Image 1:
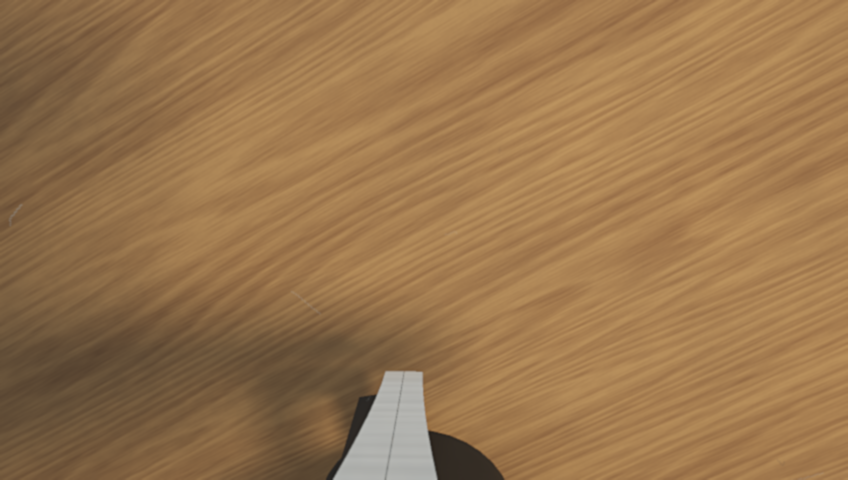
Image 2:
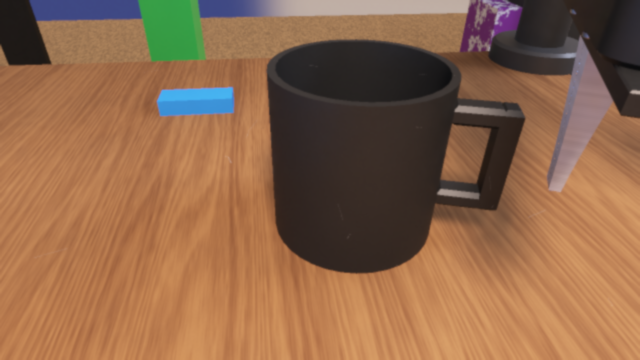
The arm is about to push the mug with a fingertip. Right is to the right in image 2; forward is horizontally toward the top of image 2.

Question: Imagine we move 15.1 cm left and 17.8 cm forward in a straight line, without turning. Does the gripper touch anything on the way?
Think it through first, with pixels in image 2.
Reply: Path of the gripper's tip: (552, 185) to (249, 49)
Height above the table: 4.2 cm to 4.2 cm
After 1.5 cm, a finger hits the mug at (525, 118).
Answer: Yes
